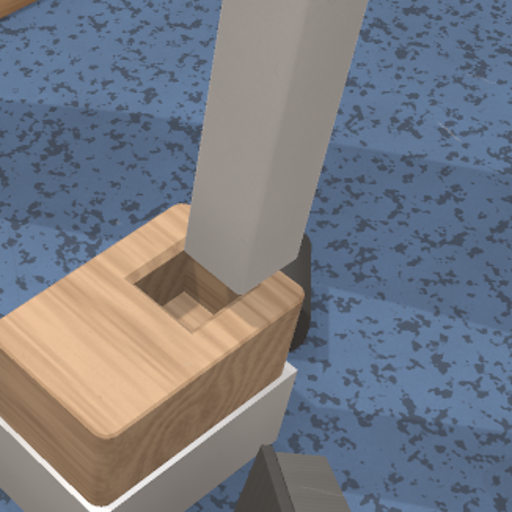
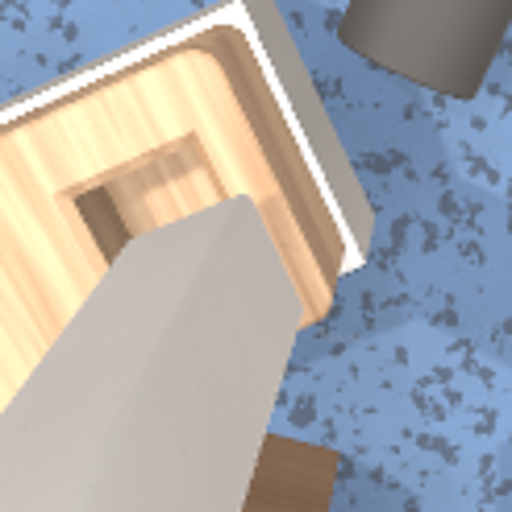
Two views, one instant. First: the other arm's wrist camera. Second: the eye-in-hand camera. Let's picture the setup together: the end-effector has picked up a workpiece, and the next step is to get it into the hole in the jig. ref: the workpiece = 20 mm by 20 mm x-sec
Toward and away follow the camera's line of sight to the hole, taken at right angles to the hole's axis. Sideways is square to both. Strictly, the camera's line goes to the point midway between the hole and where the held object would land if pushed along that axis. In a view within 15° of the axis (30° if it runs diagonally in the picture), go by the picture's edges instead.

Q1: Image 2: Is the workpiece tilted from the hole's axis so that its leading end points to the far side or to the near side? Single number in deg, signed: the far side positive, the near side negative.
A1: -0.7
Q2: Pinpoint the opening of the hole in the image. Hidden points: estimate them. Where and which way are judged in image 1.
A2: (192, 281)
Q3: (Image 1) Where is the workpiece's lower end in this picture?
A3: (240, 252)
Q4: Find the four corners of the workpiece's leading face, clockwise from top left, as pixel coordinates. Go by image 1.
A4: (181, 248), (240, 210), (299, 256), (240, 296)
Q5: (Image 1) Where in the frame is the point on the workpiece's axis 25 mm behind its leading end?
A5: (256, 175)
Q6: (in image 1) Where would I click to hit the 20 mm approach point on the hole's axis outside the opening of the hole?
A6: (201, 224)
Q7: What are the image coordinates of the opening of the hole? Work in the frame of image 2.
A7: (160, 235)
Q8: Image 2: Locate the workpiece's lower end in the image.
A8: (215, 278)
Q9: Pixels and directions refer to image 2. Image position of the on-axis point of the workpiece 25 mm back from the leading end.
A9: (187, 334)
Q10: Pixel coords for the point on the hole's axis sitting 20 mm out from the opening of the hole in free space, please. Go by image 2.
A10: (135, 271)
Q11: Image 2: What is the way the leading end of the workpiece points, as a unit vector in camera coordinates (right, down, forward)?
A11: [0.03, -0.41, 0.91]
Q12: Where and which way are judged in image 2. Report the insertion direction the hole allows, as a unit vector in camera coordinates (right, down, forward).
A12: [0.02, -0.40, 0.92]
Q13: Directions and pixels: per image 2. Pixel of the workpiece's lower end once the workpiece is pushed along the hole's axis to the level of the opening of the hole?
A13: (226, 258)
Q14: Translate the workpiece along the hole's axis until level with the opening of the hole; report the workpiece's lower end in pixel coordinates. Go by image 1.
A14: (233, 282)
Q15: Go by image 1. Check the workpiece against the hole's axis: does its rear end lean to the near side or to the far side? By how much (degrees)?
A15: 0.7° to the near side
